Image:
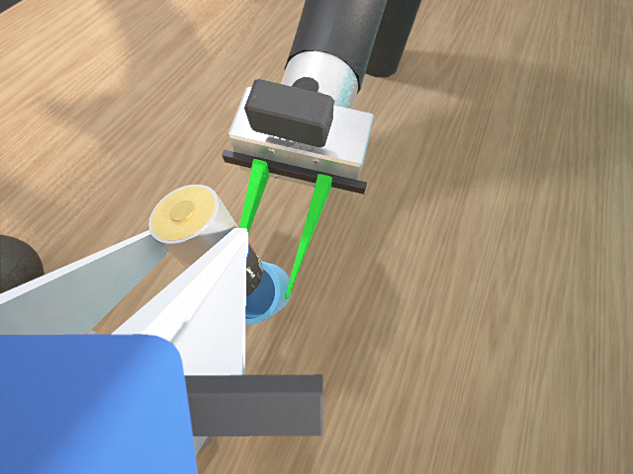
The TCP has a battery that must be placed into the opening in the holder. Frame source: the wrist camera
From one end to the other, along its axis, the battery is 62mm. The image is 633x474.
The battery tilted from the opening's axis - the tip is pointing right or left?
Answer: Right
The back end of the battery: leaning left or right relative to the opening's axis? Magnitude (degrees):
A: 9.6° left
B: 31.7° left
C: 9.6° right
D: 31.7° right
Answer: A
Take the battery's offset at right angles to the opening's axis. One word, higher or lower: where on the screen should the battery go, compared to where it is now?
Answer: lower
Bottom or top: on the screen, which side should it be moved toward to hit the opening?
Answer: bottom
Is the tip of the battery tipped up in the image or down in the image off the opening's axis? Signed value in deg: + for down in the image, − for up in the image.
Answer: 27.0
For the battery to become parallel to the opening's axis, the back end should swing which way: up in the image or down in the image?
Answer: Down
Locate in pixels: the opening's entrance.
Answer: [248, 291]
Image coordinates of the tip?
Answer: [236, 275]
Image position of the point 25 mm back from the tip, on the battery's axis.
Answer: [217, 253]
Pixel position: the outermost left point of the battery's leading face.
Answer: [209, 277]
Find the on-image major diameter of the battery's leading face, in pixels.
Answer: 58
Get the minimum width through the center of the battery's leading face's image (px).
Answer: 45
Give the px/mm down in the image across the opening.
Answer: 1.6
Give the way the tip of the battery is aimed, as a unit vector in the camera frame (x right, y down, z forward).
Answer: [0.20, 0.55, 0.81]
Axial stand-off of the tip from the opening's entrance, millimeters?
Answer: Can't tell exactly when looking along the axis: about 0 to 23 mm. A look from the side would help.
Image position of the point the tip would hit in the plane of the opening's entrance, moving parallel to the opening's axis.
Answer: [243, 275]
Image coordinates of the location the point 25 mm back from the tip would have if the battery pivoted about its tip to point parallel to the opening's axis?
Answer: [223, 275]
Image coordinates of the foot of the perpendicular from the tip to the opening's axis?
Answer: [241, 292]
